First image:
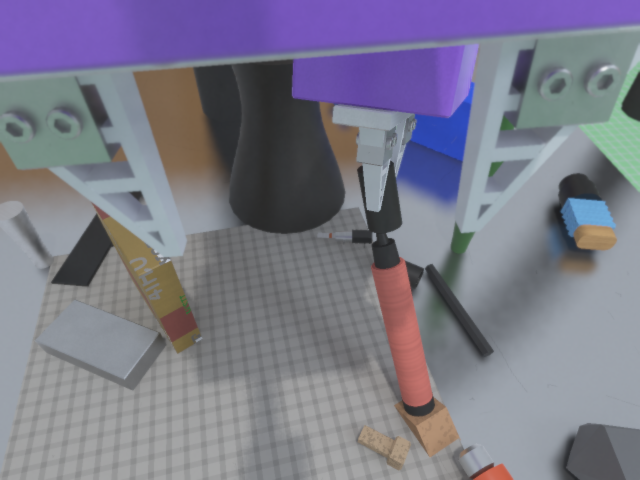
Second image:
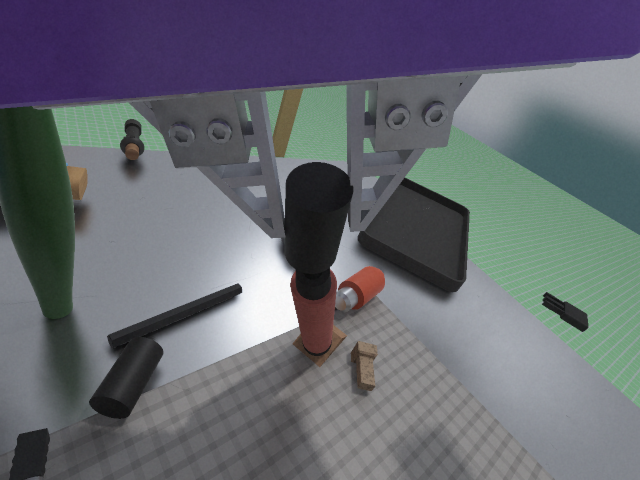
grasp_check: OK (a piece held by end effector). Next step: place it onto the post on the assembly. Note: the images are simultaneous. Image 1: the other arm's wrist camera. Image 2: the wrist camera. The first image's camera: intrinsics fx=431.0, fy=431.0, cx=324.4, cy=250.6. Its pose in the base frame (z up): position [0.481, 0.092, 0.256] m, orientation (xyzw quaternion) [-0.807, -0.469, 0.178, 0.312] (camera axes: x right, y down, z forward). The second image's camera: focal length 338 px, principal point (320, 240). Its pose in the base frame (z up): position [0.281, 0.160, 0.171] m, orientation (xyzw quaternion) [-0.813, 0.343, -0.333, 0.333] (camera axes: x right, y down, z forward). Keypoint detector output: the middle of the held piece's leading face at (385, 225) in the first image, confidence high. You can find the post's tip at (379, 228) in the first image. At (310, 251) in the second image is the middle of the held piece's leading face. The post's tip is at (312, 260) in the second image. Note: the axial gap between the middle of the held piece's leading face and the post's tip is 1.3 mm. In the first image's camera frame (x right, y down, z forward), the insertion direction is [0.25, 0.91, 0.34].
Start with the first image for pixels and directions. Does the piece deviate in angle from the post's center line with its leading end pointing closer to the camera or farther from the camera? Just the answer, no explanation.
Farther

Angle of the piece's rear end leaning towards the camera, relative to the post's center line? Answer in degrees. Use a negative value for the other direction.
7

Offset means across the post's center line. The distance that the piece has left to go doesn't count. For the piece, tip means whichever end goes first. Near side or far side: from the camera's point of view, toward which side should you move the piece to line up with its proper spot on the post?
Far side
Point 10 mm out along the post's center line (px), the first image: (375, 209)
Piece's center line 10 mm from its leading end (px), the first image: (382, 207)
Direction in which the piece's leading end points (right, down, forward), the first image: [0.21, 0.86, 0.46]
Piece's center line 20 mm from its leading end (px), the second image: (316, 212)
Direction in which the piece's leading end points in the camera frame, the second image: [-0.10, 0.56, 0.82]
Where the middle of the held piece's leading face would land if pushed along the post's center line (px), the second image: (310, 252)
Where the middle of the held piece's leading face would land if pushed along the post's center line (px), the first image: (385, 227)
